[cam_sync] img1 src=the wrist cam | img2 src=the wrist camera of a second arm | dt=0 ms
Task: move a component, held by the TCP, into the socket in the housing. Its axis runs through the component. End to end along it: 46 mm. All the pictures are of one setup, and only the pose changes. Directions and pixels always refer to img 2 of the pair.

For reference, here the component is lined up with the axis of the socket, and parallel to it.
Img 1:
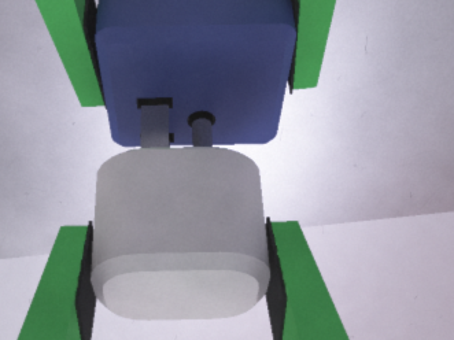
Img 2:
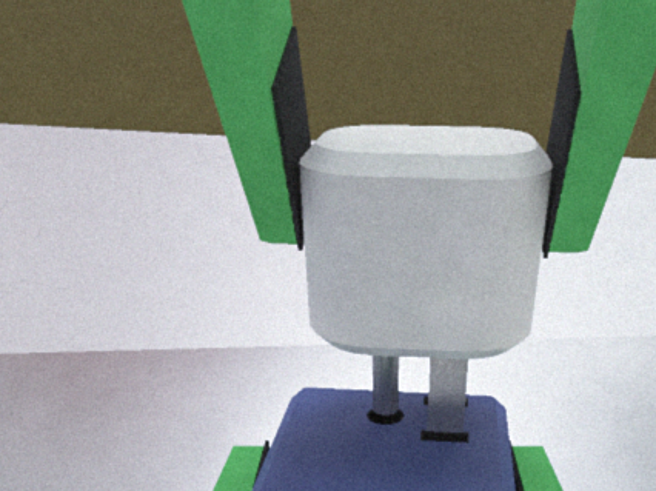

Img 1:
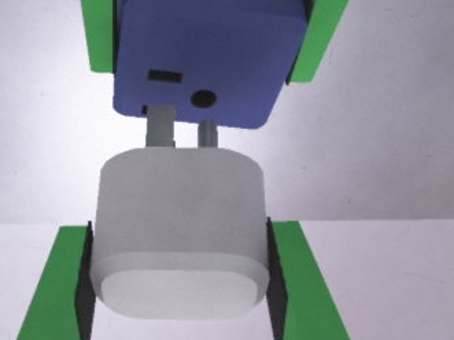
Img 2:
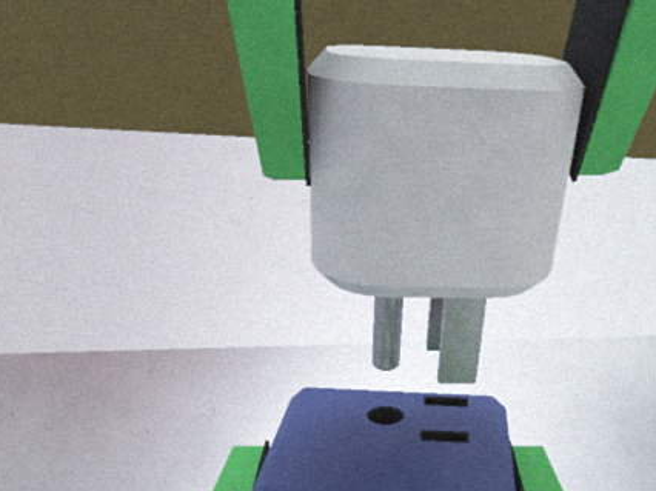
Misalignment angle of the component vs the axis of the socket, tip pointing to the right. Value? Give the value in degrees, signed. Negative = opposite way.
-2.3

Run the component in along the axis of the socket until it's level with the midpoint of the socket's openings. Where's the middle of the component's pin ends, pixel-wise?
[417, 425]

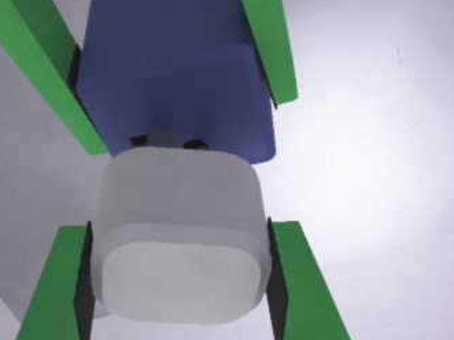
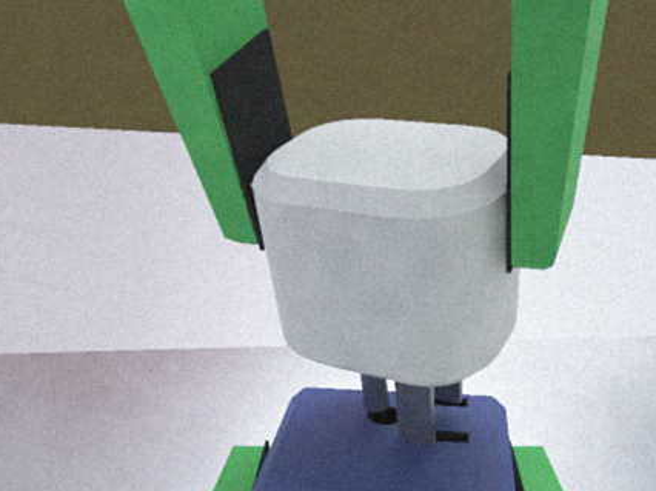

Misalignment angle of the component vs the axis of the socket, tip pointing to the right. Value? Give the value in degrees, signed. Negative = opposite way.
+4.1

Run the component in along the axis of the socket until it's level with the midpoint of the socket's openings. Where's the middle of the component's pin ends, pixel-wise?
[405, 420]
